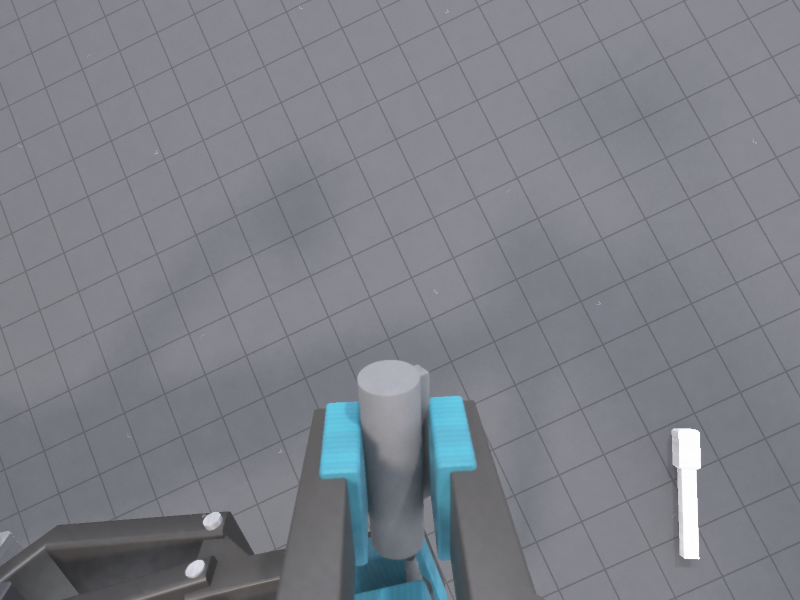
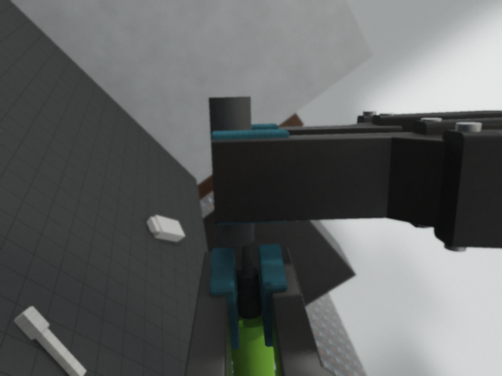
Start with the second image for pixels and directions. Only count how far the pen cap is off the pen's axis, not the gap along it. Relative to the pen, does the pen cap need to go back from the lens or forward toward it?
Back from the lens, 2.1 mm.
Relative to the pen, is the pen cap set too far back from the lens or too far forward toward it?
Too far forward toward the lens, 2.1 mm.
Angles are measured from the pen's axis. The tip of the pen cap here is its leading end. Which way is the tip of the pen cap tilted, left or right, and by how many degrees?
Left, 2.0 degrees
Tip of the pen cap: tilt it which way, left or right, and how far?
2.0° to the right
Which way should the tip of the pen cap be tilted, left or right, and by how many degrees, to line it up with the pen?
Right, 2.0 degrees
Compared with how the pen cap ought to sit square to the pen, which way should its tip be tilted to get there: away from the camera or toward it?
Away from the camera
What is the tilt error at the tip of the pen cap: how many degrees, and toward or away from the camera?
5.8° toward the camera
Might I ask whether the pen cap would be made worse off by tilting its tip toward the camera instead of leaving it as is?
Yes
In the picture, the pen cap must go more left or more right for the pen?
More right
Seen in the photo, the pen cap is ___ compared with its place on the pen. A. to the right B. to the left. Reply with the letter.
B
